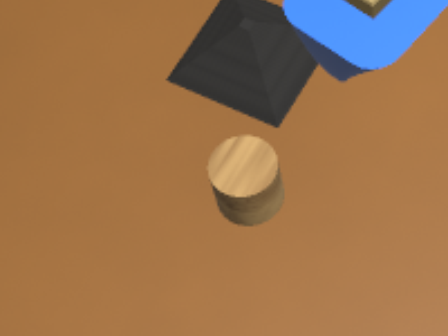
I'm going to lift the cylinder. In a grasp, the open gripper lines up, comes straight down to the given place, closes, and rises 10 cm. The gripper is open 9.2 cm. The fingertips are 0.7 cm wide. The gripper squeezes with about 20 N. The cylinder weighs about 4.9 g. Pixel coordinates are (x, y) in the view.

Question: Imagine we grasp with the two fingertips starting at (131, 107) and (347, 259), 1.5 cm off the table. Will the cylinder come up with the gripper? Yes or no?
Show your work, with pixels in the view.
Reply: Way in: clear.
The fingers overlap it by 0.5 cm from their tips.
Width at the pads: 2.2 cm
Once gripped, the pads press on it head-on.
Weight: about 4.9 g
Center of mass: (246, 181), 0.4 cm horizontally from the middle of where it's gripped
The pads can hold that.
Answer: Yes
